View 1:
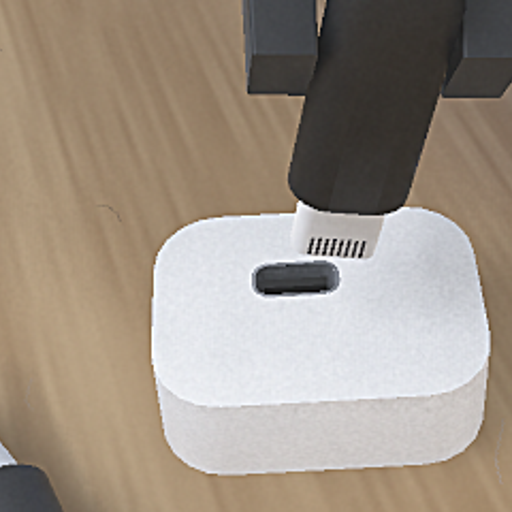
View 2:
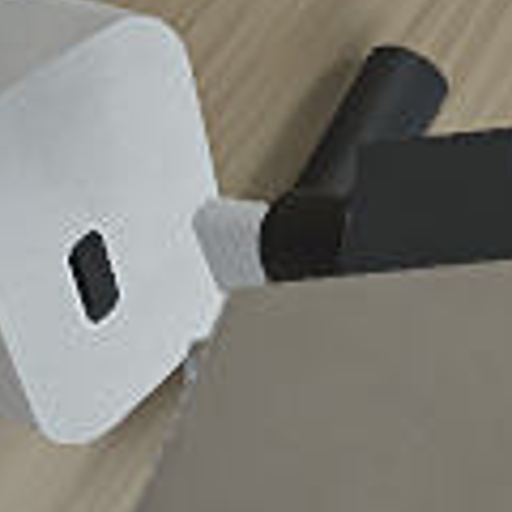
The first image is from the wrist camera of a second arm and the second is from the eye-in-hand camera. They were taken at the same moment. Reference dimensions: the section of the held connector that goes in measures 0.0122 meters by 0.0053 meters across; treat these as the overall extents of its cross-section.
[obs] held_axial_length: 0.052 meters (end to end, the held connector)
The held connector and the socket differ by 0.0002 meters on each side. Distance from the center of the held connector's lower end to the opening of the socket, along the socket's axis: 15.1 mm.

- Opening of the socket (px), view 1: [295, 278]
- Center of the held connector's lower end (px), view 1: [332, 244]
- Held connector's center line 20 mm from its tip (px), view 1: [358, 145]
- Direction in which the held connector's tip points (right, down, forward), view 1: [-0.14, 0.75, 0.64]
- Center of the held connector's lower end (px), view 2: [219, 246]
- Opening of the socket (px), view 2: [94, 277]
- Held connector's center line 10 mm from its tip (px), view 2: [284, 257]
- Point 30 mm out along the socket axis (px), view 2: [295, 357]
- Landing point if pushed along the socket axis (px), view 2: [122, 212]
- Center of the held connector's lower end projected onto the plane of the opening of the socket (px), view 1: [333, 310]
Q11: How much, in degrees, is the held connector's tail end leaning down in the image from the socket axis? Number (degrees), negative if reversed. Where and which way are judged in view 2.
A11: -7
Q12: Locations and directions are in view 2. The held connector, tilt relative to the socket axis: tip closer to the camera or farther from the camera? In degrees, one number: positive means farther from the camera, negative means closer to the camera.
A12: +9
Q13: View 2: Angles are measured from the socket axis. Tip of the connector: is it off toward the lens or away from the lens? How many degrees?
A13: Away from the lens, 9°
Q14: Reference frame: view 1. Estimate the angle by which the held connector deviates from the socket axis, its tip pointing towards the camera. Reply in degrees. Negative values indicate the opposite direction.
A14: +1
